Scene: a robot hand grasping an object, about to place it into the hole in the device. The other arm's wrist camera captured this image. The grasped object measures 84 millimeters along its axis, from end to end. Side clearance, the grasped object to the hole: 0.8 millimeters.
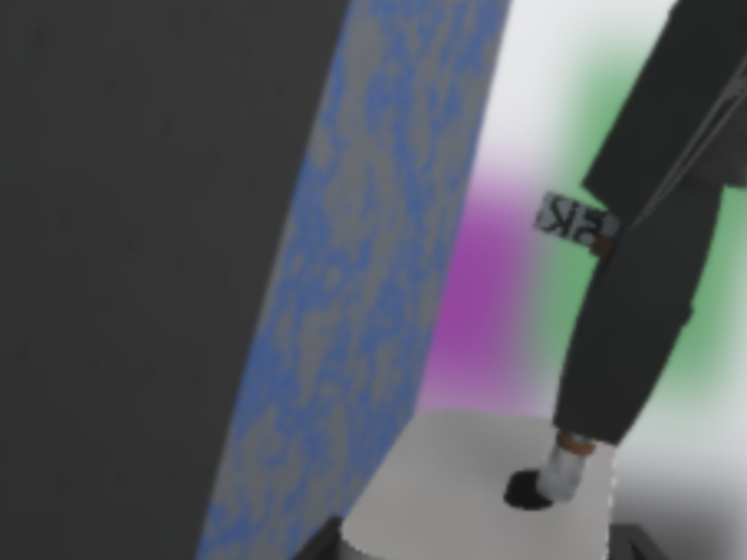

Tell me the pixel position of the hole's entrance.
(532, 489)
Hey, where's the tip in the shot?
(554, 483)
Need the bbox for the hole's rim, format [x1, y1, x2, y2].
[503, 469, 559, 510]
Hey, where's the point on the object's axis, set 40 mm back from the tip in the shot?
(671, 202)
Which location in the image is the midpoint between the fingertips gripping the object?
(656, 182)
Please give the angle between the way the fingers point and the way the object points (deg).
22°
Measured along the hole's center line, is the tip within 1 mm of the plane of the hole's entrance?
Yes
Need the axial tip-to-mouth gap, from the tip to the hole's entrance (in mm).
1 mm
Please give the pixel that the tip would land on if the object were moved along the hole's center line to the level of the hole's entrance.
(554, 489)
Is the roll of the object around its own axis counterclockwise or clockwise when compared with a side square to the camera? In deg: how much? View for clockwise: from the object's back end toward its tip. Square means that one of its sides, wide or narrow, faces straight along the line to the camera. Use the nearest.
Counterclockwise, 6°
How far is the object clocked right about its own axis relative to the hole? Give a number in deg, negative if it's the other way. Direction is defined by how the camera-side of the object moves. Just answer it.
2
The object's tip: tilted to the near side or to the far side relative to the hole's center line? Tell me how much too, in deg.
Far side, 1°
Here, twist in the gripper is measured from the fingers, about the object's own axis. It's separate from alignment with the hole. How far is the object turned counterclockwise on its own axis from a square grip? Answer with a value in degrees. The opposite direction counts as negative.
23
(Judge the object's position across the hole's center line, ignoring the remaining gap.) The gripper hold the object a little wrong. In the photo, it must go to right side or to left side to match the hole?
Left side
